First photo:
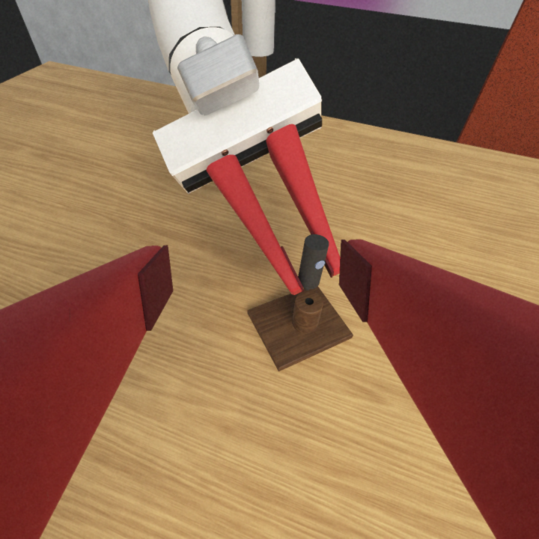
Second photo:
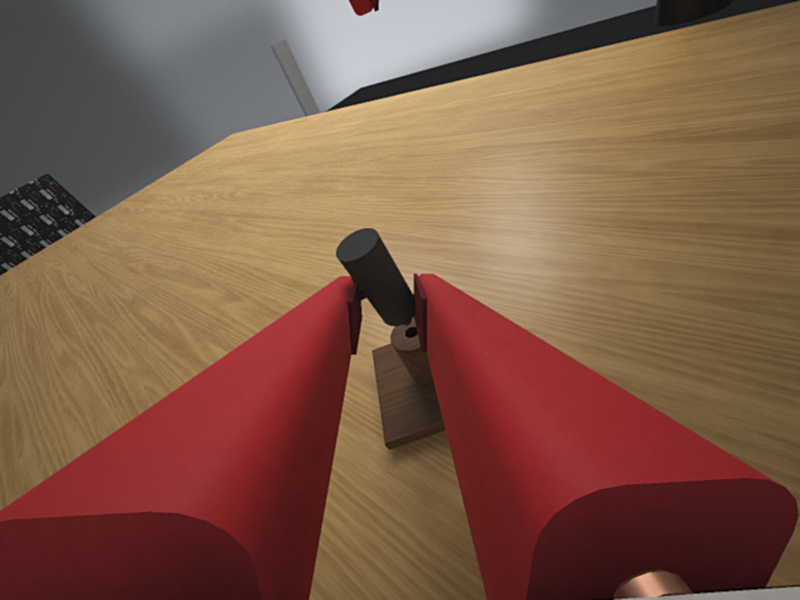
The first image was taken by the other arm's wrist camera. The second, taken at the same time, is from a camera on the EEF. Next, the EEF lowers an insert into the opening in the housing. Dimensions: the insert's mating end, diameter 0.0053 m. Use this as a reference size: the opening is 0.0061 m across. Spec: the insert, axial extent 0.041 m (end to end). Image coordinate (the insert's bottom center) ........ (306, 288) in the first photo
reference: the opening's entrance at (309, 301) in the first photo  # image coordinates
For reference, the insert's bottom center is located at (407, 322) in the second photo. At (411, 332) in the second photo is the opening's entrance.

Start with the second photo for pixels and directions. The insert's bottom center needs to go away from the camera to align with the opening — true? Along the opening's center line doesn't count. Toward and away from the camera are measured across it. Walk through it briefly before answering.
The second photo: bottom at (407, 322), opening at (411, 332)
The first photo: bottom at (306, 288), opening at (309, 301)
Let g be the gap along the axis, d the offset away from the second photo's camera, and s the offset to the right in the second photo
s ≈ 0.4 mm
In the second photo it looks 4.1 mm out along the axis: 0.69 g + 0.72 d = 4.1
In the first photo it looks 8.0 mm out along the axis: 0.59 g - 0.53 d - 0.6 s = 8.0
Solving: g = 10.3 mm, d = -4.1 mm
=> yes
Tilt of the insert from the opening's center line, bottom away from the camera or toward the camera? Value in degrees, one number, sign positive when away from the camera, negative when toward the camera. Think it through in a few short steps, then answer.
Bottom at (407, 322)
30 mm back along its center line: (373, 269)
If it were straight, that would be at (377, 263)
The difference has a component of 2.2 px toward the camera
At about 1.69 px/mm, that's 2.2 / 1.69 = 1.3 mm
Its rear end leans asin(1.3 / 30) = 2° that way, so its bottom points away from the camera
=> 2
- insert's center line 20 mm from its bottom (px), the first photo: (311, 267)
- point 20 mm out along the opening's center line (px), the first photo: (313, 283)
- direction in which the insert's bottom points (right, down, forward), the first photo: [-0.07, 0.71, 0.70]
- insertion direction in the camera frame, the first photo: [-0.03, 0.65, 0.76]
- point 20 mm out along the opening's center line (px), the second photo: (394, 299)
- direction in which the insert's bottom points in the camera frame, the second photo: [0.39, 0.62, 0.68]
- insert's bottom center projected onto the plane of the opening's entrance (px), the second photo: (415, 338)
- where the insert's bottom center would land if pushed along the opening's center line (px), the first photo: (305, 297)
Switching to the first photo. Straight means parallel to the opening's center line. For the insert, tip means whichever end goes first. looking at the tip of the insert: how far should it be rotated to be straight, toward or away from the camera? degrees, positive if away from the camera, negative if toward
+5°
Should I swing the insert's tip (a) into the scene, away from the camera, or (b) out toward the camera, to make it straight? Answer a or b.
a
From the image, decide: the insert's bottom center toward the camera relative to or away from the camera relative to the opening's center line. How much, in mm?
2.5 mm away
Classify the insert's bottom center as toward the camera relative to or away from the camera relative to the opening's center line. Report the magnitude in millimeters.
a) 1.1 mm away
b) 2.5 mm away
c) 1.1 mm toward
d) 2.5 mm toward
b
